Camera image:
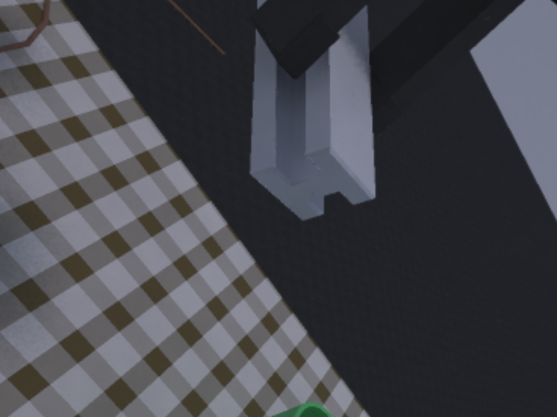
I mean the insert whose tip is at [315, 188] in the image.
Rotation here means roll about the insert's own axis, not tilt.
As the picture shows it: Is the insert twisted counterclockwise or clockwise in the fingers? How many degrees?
6.1° clockwise
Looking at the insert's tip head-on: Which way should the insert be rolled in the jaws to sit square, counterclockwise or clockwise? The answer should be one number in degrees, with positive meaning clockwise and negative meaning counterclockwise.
-6.1
